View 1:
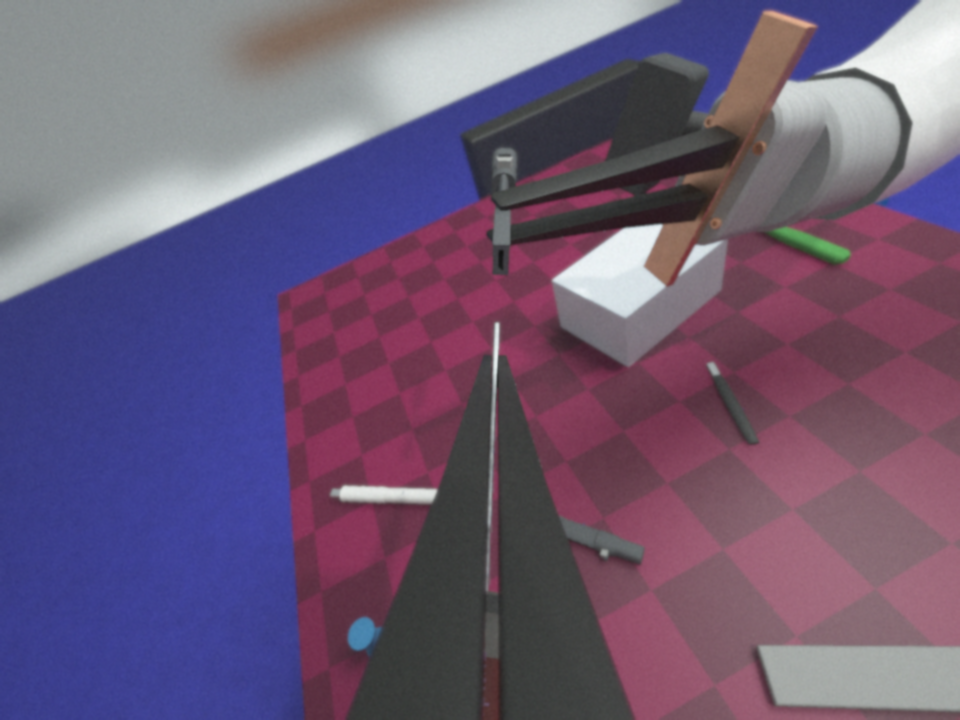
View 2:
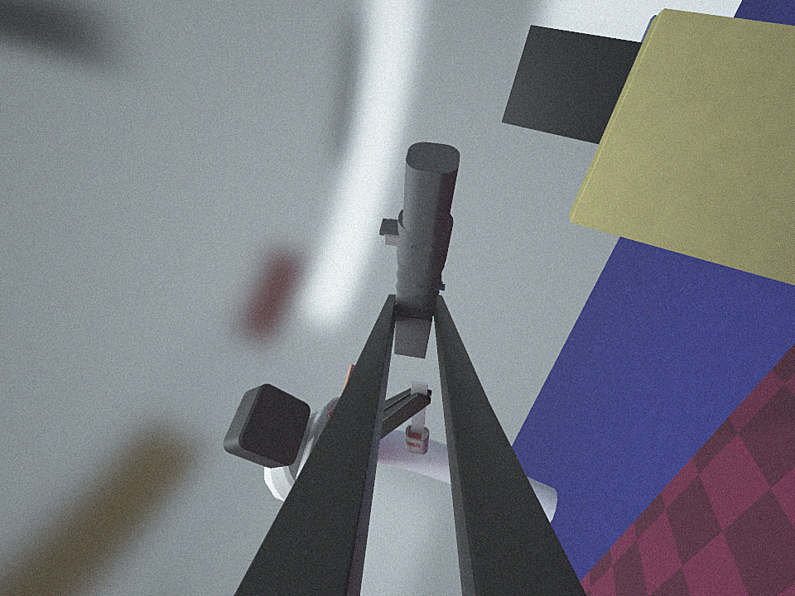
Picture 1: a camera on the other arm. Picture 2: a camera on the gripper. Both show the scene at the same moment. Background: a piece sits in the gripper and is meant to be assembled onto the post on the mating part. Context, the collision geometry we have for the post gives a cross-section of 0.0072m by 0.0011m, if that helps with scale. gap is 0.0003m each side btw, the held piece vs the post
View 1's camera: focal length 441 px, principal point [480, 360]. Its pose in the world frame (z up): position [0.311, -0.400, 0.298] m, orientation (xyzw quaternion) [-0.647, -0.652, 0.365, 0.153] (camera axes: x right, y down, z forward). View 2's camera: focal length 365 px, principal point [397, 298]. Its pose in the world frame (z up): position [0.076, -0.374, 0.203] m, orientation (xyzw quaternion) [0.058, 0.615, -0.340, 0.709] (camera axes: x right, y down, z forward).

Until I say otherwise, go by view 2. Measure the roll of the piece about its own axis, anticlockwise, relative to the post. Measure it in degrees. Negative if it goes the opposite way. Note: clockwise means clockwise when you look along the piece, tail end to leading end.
1.0
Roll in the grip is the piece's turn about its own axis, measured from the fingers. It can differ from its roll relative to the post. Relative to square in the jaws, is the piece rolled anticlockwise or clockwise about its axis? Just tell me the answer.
clockwise
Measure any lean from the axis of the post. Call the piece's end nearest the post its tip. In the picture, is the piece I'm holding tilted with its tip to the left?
Yes
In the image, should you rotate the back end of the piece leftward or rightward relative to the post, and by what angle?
Leftward, 3.4°
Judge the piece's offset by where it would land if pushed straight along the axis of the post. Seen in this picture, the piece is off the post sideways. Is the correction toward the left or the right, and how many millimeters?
Toward the right, 3.9 mm
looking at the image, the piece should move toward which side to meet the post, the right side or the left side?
the right side
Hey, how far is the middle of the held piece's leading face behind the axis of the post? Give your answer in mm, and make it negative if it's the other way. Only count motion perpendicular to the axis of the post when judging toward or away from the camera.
0.1
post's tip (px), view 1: [496, 332]
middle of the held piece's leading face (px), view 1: [500, 260]
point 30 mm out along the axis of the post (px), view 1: [499, 265]
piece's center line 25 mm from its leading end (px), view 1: [502, 220]
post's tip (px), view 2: [419, 382]
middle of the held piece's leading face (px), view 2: [410, 350]
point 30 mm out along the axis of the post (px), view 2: [421, 347]
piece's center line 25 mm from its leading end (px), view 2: [414, 311]
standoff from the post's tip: 27.3 mm
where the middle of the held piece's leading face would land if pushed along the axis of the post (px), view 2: [410, 382]
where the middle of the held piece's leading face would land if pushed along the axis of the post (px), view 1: [498, 322]
